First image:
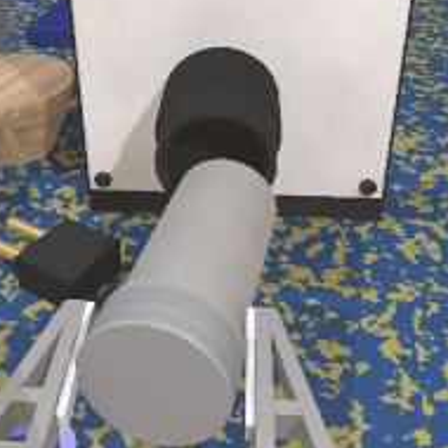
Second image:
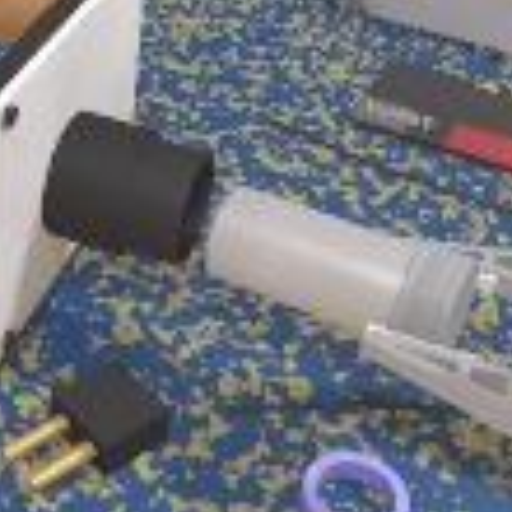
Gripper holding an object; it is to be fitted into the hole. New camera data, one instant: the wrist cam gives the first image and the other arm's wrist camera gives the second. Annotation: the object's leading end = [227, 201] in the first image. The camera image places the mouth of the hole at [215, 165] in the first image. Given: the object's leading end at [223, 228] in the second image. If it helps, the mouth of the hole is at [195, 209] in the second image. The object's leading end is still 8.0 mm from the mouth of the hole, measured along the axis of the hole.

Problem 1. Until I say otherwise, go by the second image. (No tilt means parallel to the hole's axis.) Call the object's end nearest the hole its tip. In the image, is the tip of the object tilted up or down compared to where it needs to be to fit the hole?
up

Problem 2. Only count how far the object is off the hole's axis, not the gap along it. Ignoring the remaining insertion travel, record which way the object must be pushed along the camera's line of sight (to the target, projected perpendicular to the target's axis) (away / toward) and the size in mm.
Toward, 7.1 mm

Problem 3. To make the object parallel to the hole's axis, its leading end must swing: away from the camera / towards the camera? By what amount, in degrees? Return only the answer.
Towards, 10°

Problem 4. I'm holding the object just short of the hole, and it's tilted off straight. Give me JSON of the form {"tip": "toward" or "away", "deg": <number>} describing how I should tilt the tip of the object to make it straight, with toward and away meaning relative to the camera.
{"tip": "toward", "deg": 10}

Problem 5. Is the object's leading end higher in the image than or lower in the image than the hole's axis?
Lower
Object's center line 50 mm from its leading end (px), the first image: [180, 315]
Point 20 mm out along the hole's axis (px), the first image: [212, 205]
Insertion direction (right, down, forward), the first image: [0.08, -0.49, 0.87]
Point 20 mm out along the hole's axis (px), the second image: [261, 229]
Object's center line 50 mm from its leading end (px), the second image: [382, 287]
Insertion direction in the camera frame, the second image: [-0.92, -0.26, 0.28]
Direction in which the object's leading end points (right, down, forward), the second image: [-0.84, -0.30, 0.45]
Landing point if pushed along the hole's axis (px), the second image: [197, 220]
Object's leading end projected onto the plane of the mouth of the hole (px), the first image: [228, 185]

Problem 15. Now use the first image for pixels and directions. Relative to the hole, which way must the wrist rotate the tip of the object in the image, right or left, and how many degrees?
Left, 10 degrees

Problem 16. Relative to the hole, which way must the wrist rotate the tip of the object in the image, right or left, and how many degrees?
Left, 10 degrees

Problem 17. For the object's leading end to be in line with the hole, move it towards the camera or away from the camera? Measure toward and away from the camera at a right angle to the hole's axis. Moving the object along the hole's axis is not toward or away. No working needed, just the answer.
Towards

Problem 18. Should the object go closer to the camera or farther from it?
Closer
